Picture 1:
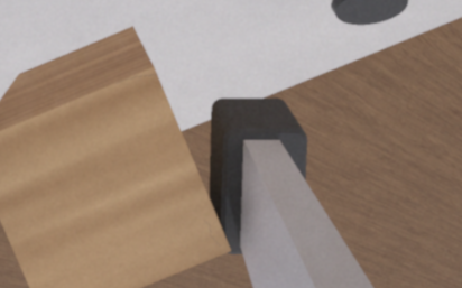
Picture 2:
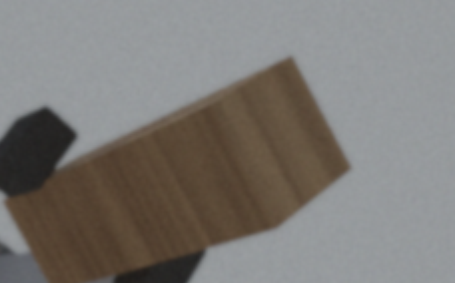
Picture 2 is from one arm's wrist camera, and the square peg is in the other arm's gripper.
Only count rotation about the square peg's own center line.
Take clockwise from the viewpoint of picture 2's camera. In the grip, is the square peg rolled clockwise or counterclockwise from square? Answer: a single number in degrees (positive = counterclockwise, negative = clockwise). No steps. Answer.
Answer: -23
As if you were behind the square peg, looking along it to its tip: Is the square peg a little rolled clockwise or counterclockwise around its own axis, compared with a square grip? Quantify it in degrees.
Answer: counterclockwise, 23°
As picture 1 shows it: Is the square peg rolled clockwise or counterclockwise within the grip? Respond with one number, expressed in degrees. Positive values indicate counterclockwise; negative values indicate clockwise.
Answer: 23
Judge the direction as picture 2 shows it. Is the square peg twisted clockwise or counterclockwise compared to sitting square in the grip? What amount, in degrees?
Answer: clockwise, 23°
